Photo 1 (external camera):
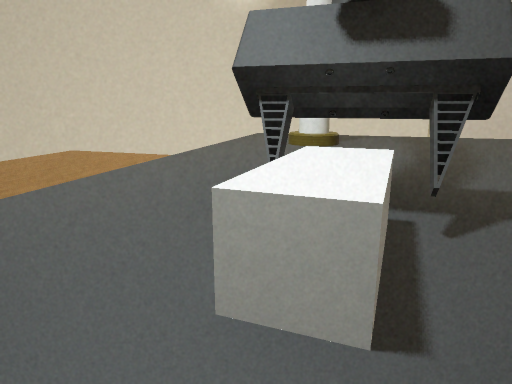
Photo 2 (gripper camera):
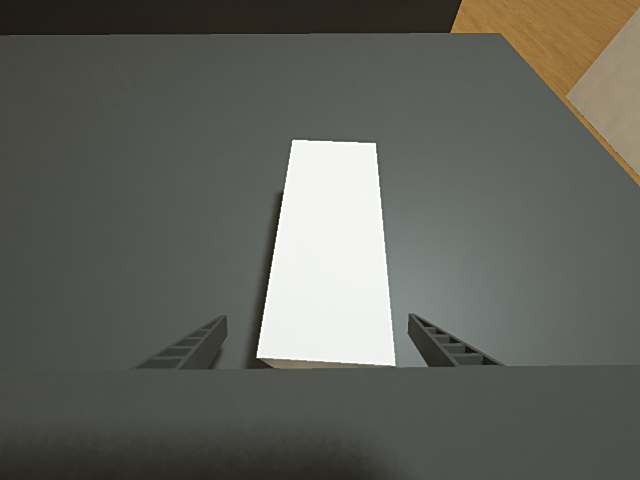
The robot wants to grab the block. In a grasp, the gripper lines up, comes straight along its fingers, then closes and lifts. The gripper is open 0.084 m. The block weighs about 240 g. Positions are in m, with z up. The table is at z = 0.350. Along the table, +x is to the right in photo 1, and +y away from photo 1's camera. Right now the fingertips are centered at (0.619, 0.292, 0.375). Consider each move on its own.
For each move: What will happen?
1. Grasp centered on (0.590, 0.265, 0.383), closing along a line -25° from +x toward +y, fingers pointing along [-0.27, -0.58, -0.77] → It's held firmly, and lifts cleanly.
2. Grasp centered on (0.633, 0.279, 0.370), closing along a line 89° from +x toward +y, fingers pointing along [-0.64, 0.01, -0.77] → It slips out as the fingers close.
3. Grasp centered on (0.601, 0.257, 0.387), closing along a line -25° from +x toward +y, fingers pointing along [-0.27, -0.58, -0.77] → It's held firmly, and lifts cleanly.
